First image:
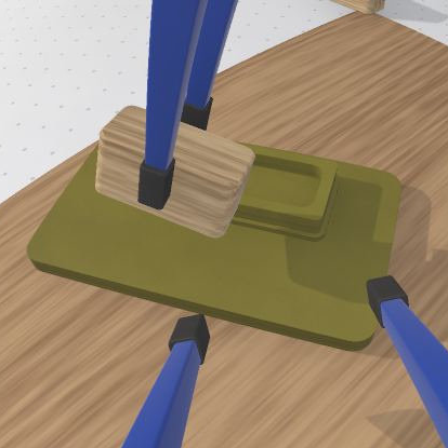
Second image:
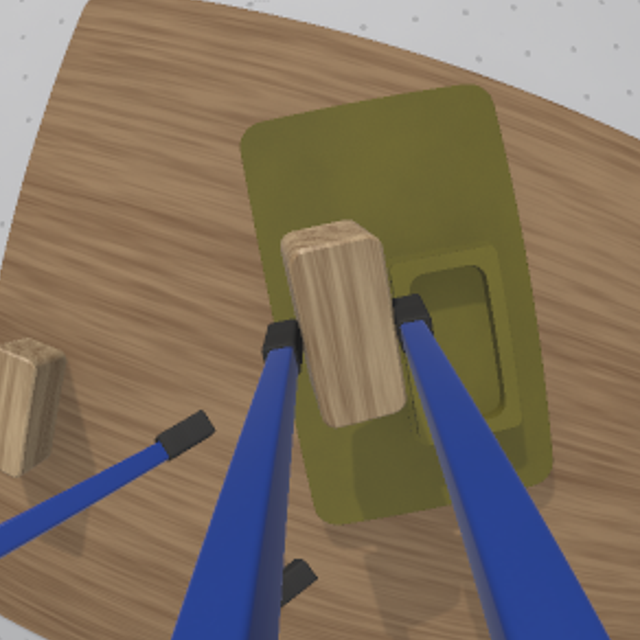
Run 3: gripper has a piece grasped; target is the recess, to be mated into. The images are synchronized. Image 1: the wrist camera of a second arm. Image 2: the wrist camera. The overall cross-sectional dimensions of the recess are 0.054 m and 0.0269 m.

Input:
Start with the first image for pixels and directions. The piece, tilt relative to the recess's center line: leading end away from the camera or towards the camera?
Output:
towards
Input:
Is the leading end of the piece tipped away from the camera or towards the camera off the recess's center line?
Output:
towards
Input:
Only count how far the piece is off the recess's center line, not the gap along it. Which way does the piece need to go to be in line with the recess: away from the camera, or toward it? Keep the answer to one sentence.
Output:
It needs to go away from the camera.
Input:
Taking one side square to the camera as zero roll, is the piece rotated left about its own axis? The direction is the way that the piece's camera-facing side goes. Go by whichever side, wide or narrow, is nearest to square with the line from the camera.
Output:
yes
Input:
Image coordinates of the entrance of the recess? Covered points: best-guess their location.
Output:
(257, 175)
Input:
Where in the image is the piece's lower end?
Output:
(166, 196)
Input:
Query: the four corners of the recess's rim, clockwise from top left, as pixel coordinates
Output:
(209, 145), (325, 167), (311, 209), (187, 184)
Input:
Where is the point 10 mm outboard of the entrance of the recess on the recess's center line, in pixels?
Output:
(256, 157)
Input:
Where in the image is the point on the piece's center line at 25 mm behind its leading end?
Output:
(178, 143)
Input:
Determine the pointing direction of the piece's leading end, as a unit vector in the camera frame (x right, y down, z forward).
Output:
[-0.29, 0.60, 0.75]
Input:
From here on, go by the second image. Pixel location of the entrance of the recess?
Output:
(459, 348)
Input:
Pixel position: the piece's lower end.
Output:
(334, 307)
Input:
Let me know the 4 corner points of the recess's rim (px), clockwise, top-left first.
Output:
(406, 276), (484, 262), (507, 414), (433, 430)
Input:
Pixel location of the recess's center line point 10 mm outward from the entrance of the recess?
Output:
(465, 353)
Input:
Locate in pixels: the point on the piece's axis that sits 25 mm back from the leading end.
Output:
(351, 337)
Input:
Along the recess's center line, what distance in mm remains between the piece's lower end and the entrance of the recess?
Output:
18.2 mm
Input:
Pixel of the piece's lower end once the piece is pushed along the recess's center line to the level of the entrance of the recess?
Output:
(336, 303)
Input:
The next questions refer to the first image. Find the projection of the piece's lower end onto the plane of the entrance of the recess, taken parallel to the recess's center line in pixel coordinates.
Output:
(174, 228)
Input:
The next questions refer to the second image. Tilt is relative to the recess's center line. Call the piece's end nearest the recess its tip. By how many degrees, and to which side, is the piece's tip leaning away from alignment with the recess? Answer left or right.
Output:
12 degrees, left
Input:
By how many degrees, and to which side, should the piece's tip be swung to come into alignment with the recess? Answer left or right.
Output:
12 degrees, right
